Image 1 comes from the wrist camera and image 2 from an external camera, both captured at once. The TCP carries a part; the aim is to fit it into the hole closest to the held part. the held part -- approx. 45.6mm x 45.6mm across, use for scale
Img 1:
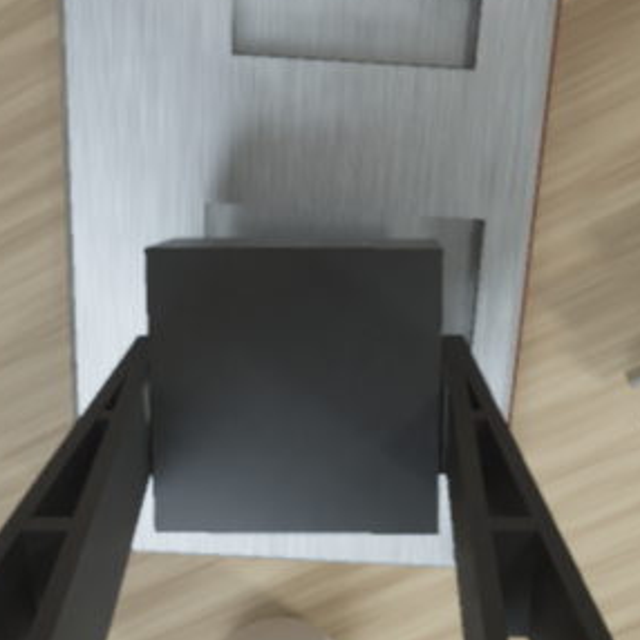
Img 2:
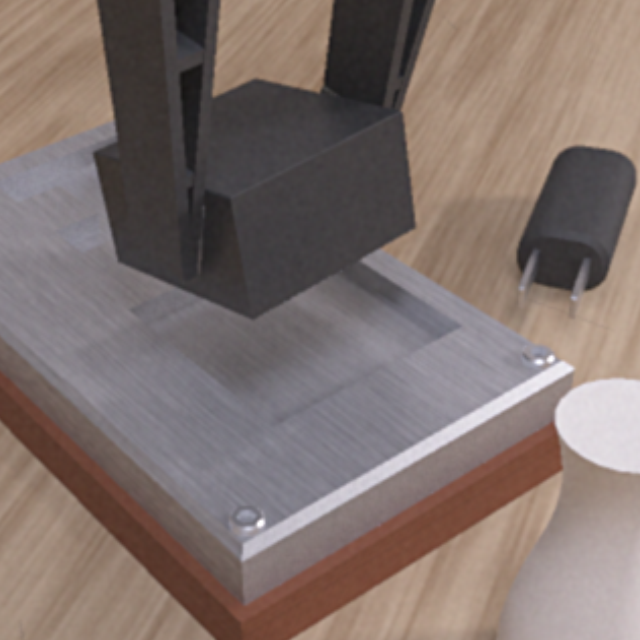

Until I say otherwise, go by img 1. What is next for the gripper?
Swing the part's rear end 2° right and 10° away from the camera, pivoting on its leading end. Turn it 3° clockwise, as seen from its rear end. Shift the part 6 mm right. Then push it straight in.
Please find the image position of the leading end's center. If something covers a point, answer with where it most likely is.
x=306, y=365
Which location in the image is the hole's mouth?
x=337, y=343
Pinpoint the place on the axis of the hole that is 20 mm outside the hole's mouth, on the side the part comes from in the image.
x=335, y=380
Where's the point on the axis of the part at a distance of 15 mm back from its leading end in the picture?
x=300, y=381
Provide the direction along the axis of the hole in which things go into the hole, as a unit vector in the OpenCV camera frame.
[0.00, -0.37, 0.93]
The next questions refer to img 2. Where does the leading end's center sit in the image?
x=264, y=246
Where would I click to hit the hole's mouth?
x=292, y=317
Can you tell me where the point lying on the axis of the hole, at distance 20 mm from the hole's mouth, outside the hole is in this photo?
x=291, y=241
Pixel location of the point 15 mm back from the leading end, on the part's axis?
x=253, y=182
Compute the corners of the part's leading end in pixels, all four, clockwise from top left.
x=118, y=263, x=273, y=184, x=416, y=229, x=253, y=321
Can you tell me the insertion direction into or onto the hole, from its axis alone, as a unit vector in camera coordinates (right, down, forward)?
[0.05, 0.80, 0.60]
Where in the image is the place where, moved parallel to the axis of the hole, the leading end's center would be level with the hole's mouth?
x=266, y=322
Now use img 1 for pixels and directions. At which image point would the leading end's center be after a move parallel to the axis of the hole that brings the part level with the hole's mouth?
x=310, y=330
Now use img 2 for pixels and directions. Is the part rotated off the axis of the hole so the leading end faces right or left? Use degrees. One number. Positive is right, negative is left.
8
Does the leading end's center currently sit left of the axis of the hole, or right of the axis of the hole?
left
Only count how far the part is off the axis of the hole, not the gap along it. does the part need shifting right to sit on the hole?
yes
